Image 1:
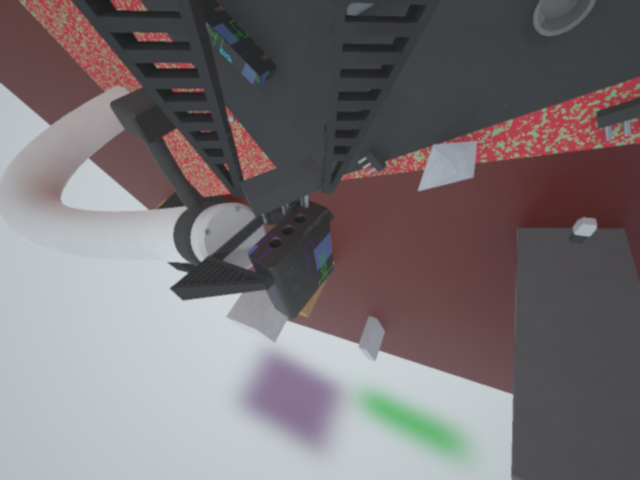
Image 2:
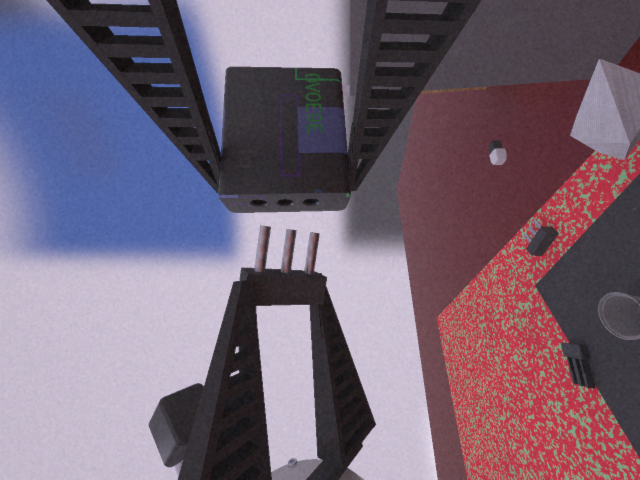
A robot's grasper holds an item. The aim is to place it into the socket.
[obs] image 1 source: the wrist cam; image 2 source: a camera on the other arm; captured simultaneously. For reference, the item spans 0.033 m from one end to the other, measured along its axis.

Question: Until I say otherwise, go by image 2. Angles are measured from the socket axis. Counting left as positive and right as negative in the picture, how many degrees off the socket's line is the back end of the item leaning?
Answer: 9°

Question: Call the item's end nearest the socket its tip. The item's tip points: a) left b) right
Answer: b

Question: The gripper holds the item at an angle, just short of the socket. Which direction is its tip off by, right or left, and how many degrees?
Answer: Right, 9 degrees

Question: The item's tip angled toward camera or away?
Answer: toward

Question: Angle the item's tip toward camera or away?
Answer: away

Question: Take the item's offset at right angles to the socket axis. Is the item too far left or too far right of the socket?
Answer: right

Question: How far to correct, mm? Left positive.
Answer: 3 mm
